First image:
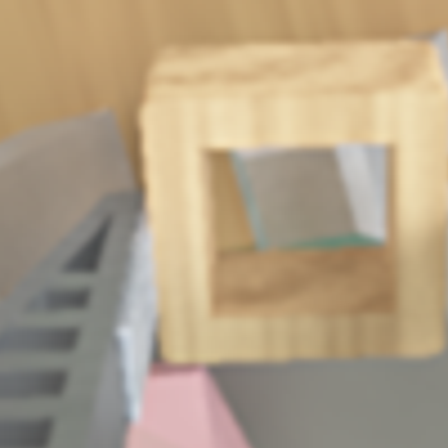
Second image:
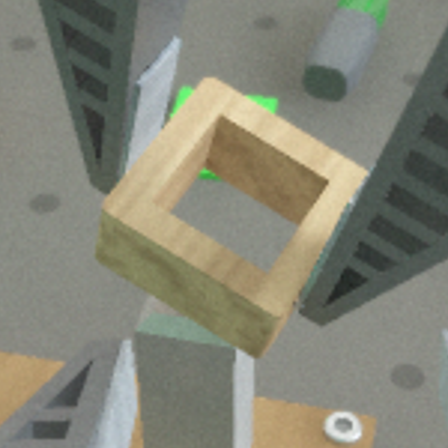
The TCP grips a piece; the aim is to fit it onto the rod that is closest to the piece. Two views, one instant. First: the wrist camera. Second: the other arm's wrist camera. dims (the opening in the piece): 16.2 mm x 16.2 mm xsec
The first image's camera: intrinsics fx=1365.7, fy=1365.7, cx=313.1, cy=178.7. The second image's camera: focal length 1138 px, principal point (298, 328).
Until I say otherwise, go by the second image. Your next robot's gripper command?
Tilt the piece's rear end 10 degrees to the left and 17 degrees further from the camera, pivoting on its leading end. Roll it 16 degrees anticlockwise, as seen from its rear end. Shift the piece 4 mm to the left and 3 mm nearer to the camera. Then guide it straight on.
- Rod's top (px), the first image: (300, 195)
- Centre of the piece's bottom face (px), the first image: (298, 171)
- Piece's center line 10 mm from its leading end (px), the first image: (299, 221)
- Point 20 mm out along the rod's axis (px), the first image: (232, 261)
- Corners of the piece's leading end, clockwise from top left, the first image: (152, 47), (435, 39), (431, 284), (171, 292)
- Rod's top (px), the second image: (197, 293)
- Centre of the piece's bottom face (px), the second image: (224, 241)
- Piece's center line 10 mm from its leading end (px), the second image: (239, 200)
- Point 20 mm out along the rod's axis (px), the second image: (194, 174)
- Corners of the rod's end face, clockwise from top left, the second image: (171, 263), (239, 274), (223, 324), (152, 312)
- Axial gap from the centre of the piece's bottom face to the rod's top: 7 mm
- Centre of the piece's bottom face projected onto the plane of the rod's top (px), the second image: (224, 277)
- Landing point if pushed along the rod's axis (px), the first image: (317, 153)
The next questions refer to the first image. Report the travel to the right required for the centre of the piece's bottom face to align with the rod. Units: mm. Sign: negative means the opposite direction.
-2
